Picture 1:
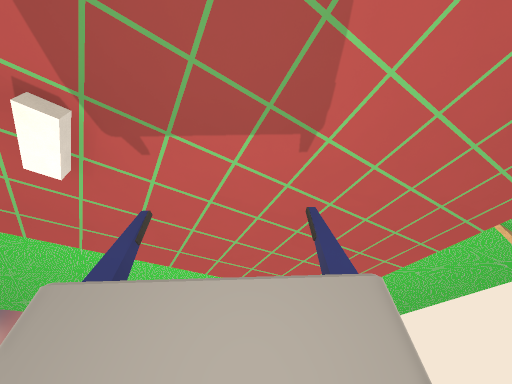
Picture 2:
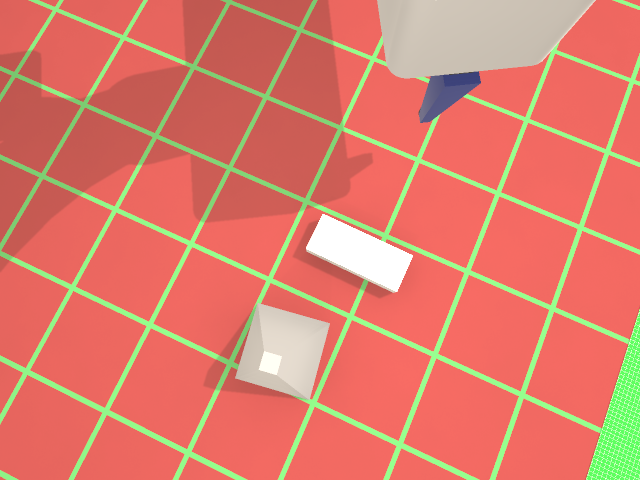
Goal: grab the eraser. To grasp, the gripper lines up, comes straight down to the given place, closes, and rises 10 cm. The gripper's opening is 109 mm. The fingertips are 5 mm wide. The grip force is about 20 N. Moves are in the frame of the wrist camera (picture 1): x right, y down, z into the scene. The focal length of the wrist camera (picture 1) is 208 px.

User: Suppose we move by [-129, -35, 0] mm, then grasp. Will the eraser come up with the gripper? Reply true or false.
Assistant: true
